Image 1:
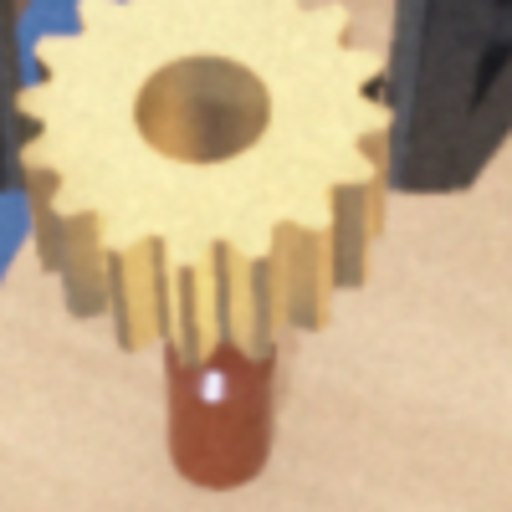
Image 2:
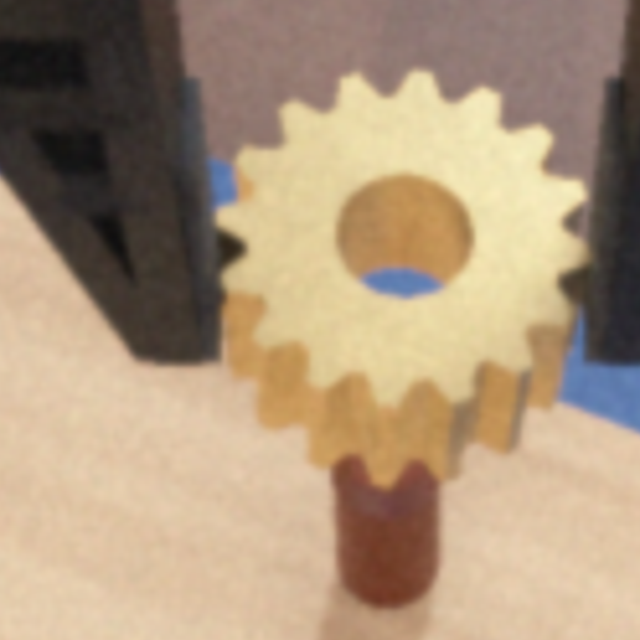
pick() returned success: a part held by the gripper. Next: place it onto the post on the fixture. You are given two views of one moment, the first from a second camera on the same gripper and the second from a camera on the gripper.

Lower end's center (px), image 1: (208,218)
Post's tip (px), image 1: (220,340)
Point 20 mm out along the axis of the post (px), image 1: (222,189)
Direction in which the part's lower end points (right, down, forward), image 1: [0.04, 0.39, 0.92]
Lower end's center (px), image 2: (398,326)
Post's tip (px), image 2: (386,458)
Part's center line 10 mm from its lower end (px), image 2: (404,248)
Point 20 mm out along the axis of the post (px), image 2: (384,307)
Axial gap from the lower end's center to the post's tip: 17 mm
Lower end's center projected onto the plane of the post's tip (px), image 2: (399,453)
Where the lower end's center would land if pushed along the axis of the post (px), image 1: (208,345)
